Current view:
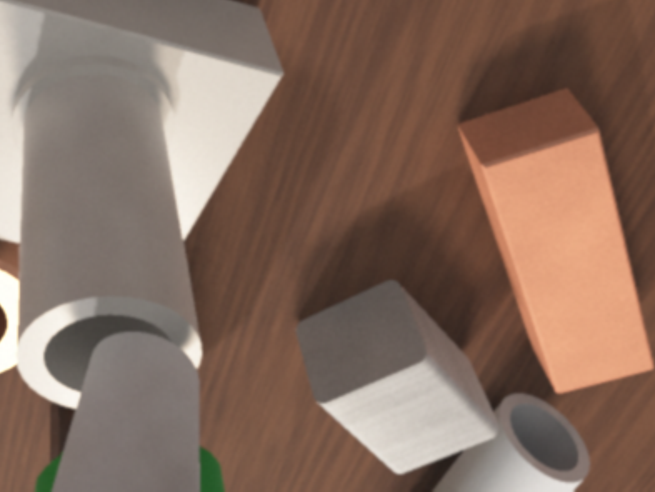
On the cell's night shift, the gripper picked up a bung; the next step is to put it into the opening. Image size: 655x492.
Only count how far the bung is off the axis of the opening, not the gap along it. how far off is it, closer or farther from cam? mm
farther, 1 mm
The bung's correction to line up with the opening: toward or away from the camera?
Toward
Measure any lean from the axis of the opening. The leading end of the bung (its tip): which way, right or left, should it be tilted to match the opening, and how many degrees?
Left, 13°
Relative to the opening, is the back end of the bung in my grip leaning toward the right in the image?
No
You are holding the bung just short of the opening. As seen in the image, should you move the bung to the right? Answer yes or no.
No
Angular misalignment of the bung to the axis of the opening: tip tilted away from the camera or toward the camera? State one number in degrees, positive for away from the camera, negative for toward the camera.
+7
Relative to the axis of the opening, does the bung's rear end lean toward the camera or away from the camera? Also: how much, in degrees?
Toward, 7°
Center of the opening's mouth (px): (108, 356)
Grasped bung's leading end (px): (144, 372)
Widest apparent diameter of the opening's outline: 131 px
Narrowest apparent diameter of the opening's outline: 81 px
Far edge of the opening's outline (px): (112, 395)
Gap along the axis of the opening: 2 mm
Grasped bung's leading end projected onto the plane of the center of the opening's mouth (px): (142, 358)
